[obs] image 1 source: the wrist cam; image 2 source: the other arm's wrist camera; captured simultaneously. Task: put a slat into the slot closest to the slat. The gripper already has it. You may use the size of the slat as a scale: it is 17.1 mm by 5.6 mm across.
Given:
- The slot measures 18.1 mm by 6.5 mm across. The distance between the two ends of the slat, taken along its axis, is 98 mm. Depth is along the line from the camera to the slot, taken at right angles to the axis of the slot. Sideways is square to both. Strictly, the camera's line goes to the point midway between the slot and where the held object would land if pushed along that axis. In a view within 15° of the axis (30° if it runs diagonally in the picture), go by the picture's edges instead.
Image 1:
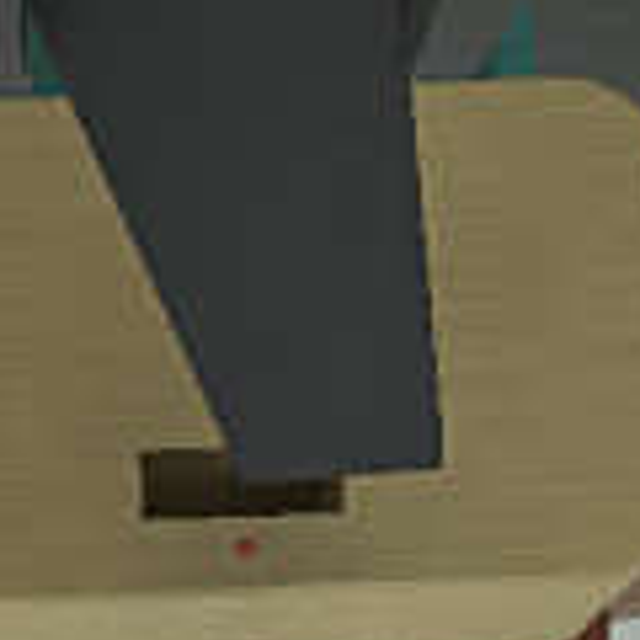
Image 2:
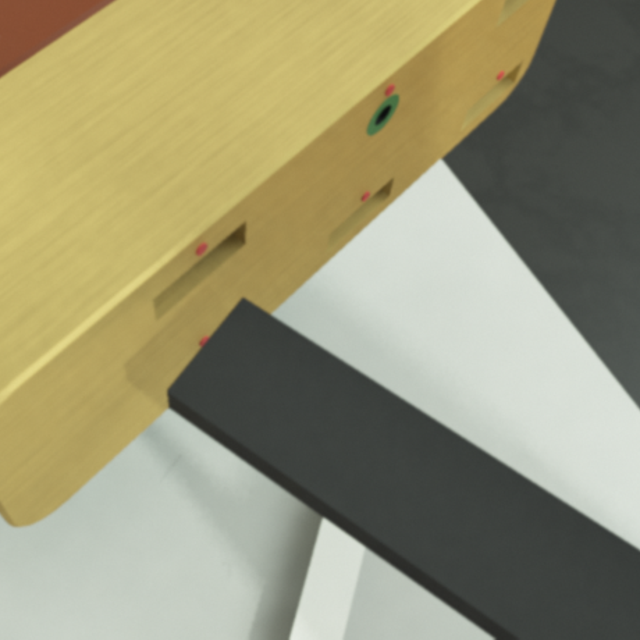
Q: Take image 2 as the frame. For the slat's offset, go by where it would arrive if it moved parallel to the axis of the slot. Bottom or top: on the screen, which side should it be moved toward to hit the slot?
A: top
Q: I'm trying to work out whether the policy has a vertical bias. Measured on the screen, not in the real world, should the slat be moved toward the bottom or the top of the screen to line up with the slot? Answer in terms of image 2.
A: Top
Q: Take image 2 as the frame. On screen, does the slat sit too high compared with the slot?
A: No
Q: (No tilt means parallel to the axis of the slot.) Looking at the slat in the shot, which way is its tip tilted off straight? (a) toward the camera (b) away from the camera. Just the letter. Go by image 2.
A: a
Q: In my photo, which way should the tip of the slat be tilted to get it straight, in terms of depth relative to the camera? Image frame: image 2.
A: Away from the camera
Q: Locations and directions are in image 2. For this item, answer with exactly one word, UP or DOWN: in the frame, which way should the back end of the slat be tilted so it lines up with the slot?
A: DOWN
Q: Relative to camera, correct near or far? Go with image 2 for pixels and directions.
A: Far
